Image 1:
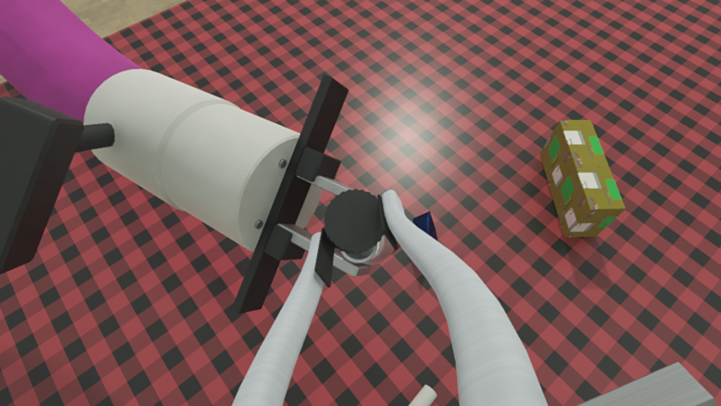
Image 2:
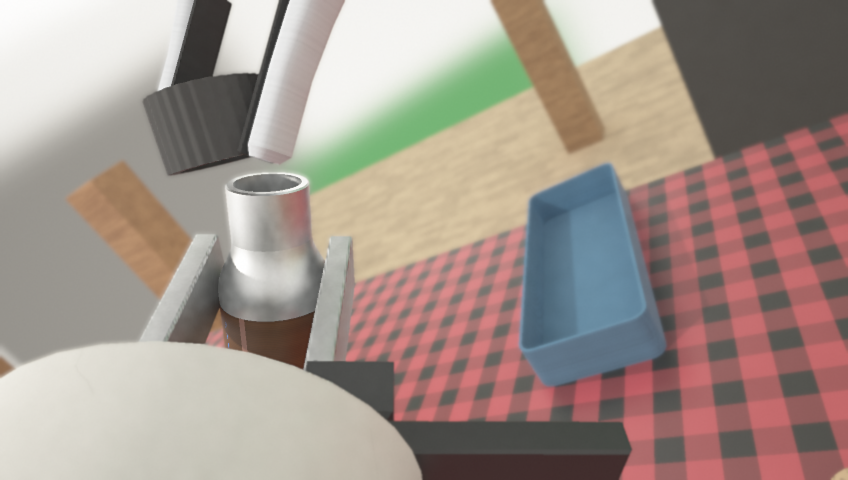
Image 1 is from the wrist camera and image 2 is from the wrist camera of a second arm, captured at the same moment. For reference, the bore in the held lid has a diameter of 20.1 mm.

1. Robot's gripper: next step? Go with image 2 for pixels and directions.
Tilt the held lid's tail end 11.8° right and 15.8° toward the camera, pivoting on its leading end. Shift the held lid 8 mm right and 2 mm away from the camera. Then push it straight on.
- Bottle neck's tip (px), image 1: (358, 242)
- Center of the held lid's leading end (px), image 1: (353, 224)
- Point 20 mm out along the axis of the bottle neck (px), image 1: (346, 247)
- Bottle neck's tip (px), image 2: (267, 182)
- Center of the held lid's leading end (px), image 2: (227, 161)
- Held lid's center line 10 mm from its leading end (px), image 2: (213, 115)
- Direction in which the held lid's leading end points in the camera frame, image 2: [0.25, 0.95, 0.17]
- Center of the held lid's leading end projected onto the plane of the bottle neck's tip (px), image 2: (230, 186)
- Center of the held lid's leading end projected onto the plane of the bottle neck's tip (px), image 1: (356, 224)
